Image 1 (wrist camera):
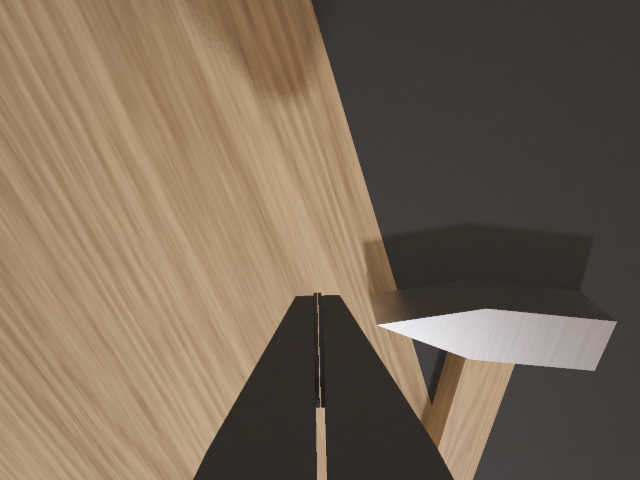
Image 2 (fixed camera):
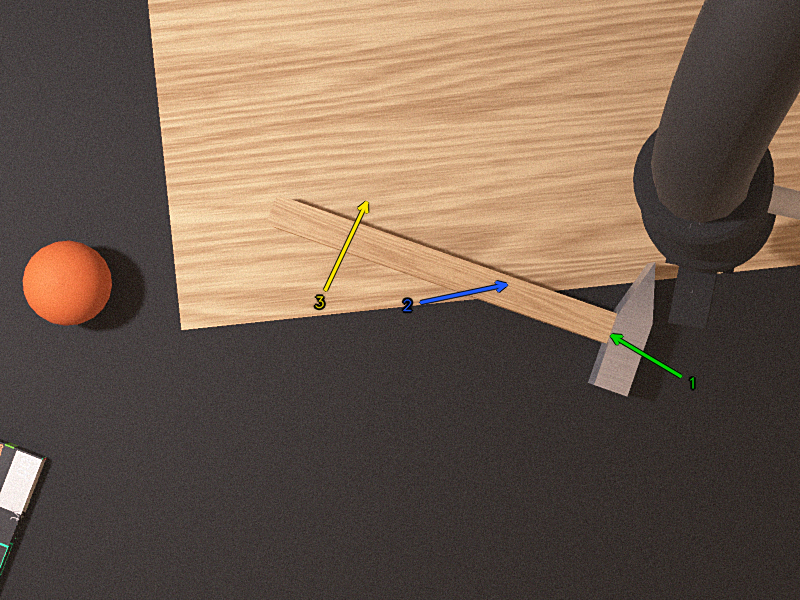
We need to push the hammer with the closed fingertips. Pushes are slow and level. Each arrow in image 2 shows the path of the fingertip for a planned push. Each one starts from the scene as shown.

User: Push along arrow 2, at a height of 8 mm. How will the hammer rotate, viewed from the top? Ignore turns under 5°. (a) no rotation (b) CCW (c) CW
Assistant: c

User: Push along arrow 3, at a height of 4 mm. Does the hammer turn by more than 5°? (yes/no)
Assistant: yes
